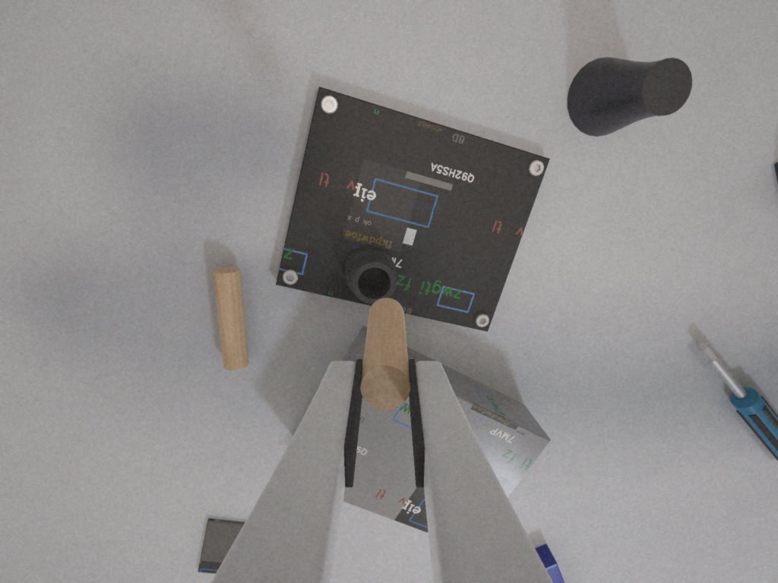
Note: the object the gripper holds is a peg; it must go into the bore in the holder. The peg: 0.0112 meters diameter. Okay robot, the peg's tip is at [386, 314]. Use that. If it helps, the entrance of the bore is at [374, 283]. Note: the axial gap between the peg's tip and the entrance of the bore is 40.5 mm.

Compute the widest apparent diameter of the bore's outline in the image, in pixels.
33
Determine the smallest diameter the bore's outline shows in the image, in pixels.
31
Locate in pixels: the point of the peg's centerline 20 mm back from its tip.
[386, 340]
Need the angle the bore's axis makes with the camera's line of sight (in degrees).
18
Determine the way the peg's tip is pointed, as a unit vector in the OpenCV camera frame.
[0.00, -0.32, 0.95]
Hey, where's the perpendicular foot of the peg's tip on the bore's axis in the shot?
[386, 320]
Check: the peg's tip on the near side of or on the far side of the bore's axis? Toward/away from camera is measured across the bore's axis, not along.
near side
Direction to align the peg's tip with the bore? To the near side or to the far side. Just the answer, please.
far side
